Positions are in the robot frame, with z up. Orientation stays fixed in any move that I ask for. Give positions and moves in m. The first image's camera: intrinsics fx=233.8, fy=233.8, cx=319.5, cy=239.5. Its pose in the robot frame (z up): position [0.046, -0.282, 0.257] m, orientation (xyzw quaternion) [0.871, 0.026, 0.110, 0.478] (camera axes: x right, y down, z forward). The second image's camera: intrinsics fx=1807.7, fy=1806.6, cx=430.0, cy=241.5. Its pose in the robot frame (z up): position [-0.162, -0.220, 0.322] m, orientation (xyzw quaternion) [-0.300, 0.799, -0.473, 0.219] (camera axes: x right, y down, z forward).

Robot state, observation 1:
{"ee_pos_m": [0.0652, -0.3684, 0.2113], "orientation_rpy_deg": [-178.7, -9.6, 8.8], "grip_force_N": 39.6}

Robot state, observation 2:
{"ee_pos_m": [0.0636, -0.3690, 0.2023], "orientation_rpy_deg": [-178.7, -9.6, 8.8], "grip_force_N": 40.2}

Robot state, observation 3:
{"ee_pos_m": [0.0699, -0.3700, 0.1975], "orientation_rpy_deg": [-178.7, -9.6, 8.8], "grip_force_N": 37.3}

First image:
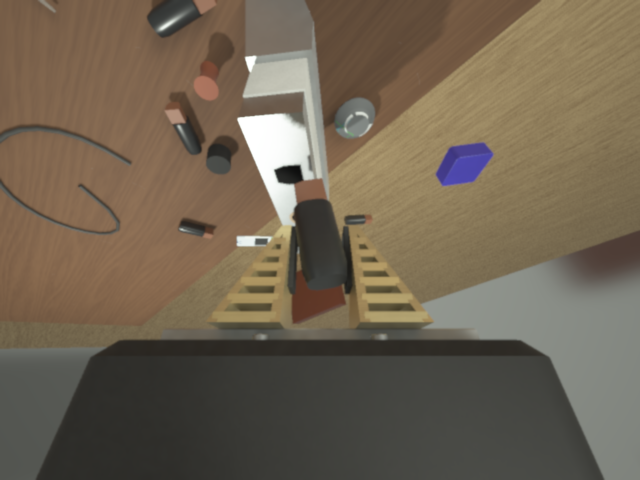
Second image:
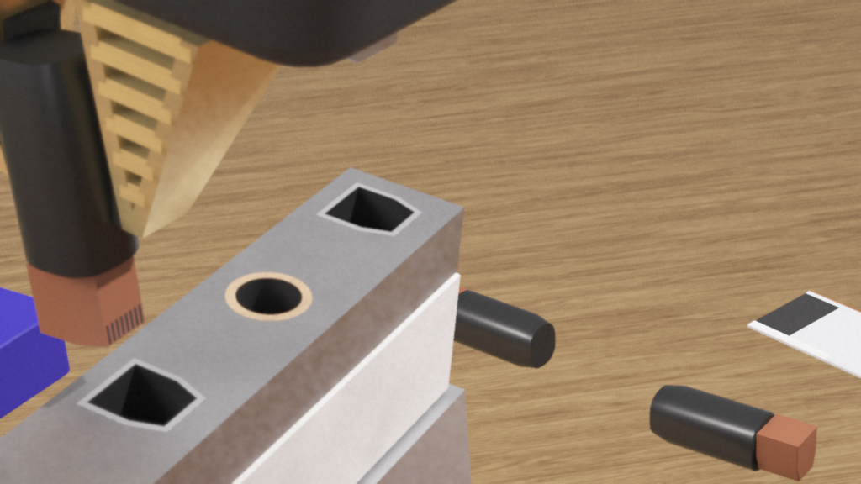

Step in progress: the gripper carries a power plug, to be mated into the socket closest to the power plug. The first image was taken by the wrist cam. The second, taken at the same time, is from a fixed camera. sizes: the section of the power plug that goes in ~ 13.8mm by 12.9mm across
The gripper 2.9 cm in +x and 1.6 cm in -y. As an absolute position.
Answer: [0.0989, -0.3860, 0.1975]
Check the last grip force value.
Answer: 37.3 N
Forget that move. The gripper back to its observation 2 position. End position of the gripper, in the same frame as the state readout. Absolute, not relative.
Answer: [0.0636, -0.3690, 0.2023]
